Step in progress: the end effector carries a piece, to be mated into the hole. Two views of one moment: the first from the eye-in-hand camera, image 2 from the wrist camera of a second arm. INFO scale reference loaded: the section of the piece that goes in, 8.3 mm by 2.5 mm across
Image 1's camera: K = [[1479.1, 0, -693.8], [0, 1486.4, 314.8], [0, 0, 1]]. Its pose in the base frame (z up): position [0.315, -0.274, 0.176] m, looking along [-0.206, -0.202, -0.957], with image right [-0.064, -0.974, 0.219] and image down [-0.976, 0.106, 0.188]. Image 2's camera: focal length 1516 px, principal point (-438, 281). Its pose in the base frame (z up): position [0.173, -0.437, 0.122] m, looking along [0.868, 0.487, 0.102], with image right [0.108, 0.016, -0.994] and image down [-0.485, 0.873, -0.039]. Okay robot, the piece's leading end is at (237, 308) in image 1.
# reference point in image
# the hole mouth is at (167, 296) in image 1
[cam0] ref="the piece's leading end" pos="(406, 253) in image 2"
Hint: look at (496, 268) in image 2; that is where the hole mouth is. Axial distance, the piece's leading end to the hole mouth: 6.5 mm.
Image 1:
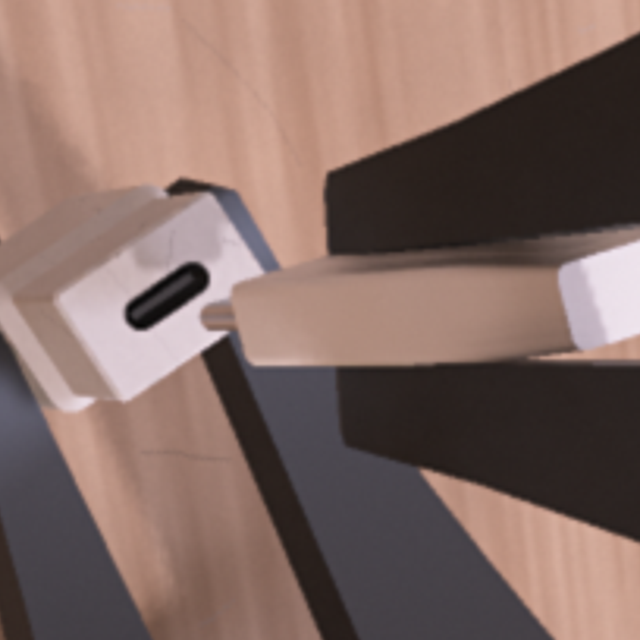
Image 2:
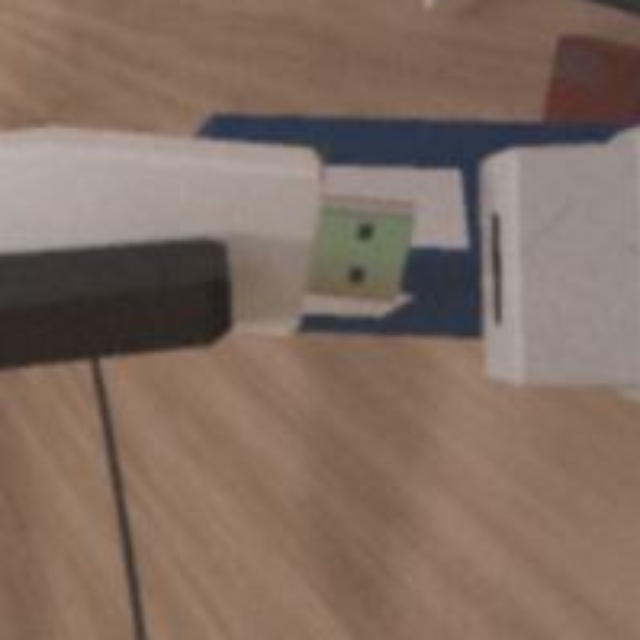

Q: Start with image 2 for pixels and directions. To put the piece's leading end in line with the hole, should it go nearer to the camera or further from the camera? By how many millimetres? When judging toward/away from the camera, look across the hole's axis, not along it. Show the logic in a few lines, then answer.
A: Image 2: tip at (406, 253), hole at (496, 268)
Image 1: tip at (237, 308), hole at (167, 296)
Let g be the gap along the axis, d the offset away from image 2's camera, and s the offset downward in image 2
s ≈ -1.3 mm
In image 2 it looks 6.0 mm out along the axis: 0.98 g + 0.17 d = 6.0
In image 1 it looks 1.3 mm across the axis (down is positive): -0.85 d + 0.53 s = 1.3
Solving: g = 6.5 mm, d = -2.3 mm
Answer: further, 2.3 mm
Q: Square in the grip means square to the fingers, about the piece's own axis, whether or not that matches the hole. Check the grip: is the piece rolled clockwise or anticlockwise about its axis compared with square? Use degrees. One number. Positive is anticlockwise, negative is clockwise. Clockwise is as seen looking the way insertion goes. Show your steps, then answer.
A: Across its tip, its midline runs from (395, 302) to (416, 204)
Square in the fingers, that would run from (394, 297) to (418, 208)
So it's rolled about 12° anticlockwise
Answer: 12
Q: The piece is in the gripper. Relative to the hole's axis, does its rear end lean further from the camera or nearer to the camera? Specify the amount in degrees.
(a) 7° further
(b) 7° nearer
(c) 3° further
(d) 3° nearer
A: d
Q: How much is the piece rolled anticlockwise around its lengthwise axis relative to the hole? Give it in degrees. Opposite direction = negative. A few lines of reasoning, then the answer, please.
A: Across its tip, its midline runs from (395, 302) to (416, 204)
Matched to the hole, that would run from (398, 305) to (413, 201)
So it's rolled about 19° clockwise
Answer: -19
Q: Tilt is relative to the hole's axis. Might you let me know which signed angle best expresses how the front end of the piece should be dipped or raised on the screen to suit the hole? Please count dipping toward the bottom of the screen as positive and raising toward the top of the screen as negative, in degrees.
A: -8°
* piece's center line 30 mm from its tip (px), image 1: (584, 291)
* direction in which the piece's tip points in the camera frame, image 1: [-0.17, 0.04, 0.98]
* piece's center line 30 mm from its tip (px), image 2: (8, 212)
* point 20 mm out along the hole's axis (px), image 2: (217, 275)
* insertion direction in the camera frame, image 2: [0.93, -0.02, -0.37]
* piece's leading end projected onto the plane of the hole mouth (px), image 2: (502, 251)
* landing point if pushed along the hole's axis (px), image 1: (192, 309)
